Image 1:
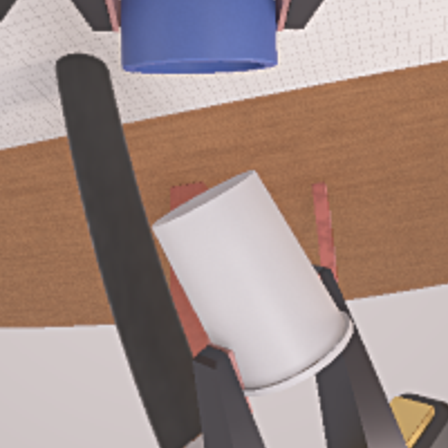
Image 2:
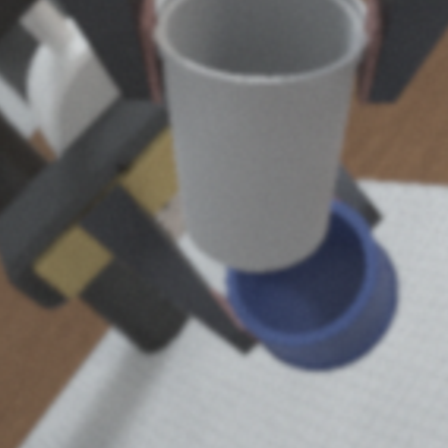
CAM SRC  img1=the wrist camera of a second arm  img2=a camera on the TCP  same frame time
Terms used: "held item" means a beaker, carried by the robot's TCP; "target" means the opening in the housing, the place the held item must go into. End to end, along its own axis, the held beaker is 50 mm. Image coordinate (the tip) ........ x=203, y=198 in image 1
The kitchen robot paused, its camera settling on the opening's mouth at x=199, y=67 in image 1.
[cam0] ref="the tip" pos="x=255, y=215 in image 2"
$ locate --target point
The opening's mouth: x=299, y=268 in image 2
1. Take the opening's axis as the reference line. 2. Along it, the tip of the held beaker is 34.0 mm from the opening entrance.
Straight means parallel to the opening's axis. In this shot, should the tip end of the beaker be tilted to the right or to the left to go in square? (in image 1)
It should be tilted to the right.

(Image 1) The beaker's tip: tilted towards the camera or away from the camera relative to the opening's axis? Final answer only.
away
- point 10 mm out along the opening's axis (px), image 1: x=200, y=106
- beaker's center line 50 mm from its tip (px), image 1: x=290, y=353
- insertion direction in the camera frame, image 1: [-0.03, -1.00, -0.03]
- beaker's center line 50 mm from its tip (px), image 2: x=261, y=16
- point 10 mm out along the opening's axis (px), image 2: x=288, y=254
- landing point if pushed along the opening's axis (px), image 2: x=298, y=268
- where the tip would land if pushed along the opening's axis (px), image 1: x=199, y=67

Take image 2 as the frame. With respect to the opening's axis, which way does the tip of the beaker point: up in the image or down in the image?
down

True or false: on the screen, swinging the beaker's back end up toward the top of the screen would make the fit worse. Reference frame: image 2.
True

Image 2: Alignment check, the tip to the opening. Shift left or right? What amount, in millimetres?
right, 0.2 mm
